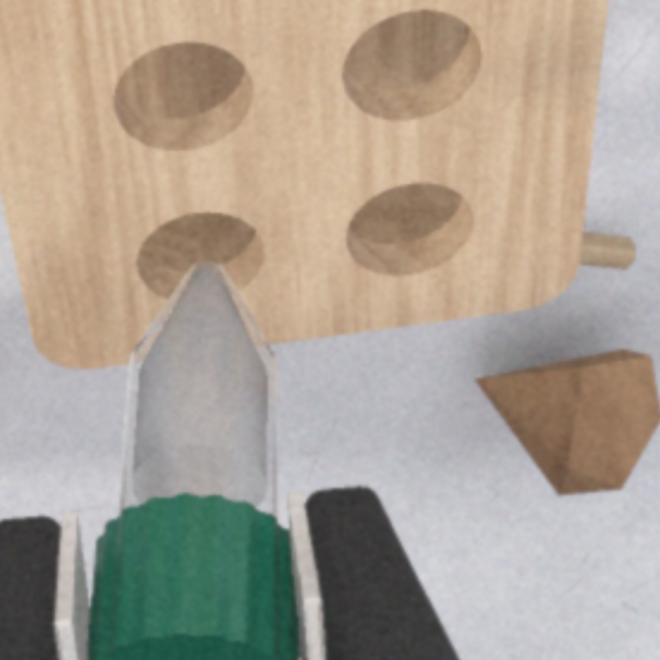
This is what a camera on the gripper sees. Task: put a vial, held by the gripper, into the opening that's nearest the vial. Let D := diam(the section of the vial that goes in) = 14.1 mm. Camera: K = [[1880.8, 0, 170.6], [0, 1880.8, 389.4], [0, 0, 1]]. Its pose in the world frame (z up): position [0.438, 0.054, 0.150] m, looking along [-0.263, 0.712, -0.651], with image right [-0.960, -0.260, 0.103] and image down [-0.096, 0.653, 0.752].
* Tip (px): (207, 272)
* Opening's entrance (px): (183, 98)
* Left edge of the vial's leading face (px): (189, 274)
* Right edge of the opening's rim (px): (252, 86)
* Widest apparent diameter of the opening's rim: 140 px
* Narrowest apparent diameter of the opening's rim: 107 px
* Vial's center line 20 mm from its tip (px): (201, 432)
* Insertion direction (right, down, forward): [-0.10, -0.75, 0.65]
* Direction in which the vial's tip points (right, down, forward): [0.04, -0.76, 0.65]
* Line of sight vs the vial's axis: 46.2 degrees
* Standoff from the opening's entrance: 0.024 m
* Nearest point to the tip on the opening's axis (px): (210, 260)
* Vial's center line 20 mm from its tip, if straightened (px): (232, 429)
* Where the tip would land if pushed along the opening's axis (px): (180, 110)
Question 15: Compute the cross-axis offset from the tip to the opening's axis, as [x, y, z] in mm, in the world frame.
[0.2, -1.6, 0.0]
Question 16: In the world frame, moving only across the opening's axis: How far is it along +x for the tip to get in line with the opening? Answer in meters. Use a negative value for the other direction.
0.000
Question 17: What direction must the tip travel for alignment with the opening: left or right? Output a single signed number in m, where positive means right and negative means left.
0.000
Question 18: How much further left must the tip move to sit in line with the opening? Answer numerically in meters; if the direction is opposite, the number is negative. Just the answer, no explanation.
0.000
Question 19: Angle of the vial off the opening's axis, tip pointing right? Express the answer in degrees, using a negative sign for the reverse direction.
8.2
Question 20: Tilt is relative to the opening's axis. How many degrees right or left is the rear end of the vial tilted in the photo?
8.2° left.
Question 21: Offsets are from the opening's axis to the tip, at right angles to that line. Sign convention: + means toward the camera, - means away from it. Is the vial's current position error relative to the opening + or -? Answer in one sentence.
The error is -.
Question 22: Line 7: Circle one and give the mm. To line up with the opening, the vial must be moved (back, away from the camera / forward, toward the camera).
Forward, toward the camera, 2 mm
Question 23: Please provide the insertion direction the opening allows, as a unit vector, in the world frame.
[0.00, 0.00, -1.00]
